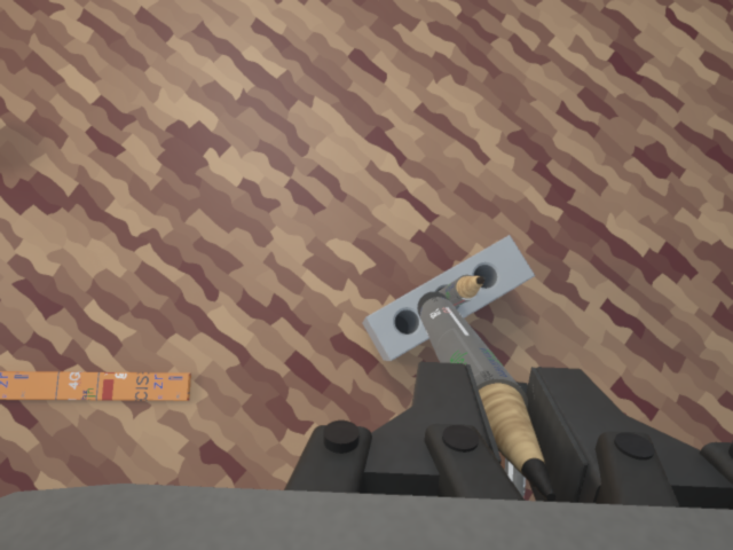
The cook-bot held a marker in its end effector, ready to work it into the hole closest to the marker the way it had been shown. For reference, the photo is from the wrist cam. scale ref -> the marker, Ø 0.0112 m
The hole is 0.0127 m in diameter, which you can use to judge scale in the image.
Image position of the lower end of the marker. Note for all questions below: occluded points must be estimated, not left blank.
[433, 306]

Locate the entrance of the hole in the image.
[407, 321]

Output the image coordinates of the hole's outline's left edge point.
[394, 321]

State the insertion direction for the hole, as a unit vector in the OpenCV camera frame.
[-0.05, 0.16, 0.99]

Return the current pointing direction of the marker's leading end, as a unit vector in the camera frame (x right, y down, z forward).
[0.00, -0.15, 0.99]

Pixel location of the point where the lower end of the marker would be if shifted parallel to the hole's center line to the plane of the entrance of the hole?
[403, 323]

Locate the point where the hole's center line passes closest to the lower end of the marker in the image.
[439, 304]

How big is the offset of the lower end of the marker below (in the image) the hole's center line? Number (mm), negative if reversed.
0.9

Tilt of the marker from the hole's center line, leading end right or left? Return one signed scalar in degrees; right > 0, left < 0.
3

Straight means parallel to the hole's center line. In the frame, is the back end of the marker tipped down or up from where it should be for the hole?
down

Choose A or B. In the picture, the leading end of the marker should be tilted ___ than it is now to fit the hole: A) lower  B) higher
A
